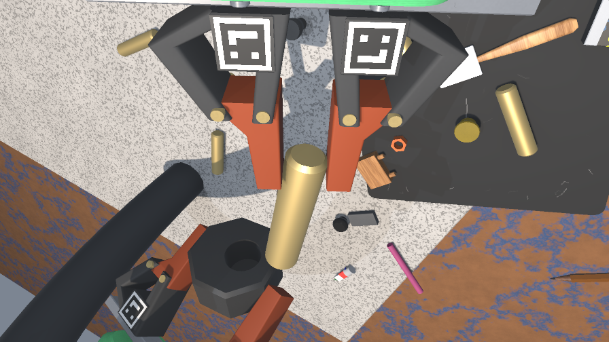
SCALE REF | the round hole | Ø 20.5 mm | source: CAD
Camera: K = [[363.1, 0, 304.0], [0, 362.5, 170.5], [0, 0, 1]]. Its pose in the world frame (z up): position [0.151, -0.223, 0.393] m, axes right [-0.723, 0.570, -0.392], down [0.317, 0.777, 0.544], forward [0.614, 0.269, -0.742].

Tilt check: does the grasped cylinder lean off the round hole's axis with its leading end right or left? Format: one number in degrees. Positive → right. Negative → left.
-9.3

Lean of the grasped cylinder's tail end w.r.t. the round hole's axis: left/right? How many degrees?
9.3 deg right

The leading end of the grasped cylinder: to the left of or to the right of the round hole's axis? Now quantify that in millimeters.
20.7 mm right

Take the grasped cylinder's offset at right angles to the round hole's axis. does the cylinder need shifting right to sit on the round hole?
no

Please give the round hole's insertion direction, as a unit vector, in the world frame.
[0.67, 0.73, -0.11]

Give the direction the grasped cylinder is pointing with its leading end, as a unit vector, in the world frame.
[0.78, 0.63, -0.04]

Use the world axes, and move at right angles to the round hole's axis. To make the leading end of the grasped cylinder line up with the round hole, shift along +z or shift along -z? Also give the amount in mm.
6.7 mm +z

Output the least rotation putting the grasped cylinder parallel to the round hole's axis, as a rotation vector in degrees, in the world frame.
[-2, 3, 9]

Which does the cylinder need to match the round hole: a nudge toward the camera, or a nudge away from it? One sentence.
It needs a nudge away from the camera.

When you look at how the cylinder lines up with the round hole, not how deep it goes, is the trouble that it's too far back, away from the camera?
No

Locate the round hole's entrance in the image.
(243, 254)

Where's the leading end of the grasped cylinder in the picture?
(281, 256)

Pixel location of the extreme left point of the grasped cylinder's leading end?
(268, 257)

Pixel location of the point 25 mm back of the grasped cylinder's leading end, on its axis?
(288, 229)

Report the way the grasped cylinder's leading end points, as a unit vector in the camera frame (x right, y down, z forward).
[-0.19, 0.71, 0.68]

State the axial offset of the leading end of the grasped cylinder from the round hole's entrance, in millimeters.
1.3

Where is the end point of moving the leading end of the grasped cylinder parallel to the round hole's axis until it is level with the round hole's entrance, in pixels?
(281, 258)

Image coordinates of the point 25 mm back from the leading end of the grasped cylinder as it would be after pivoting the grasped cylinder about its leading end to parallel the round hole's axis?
(280, 229)
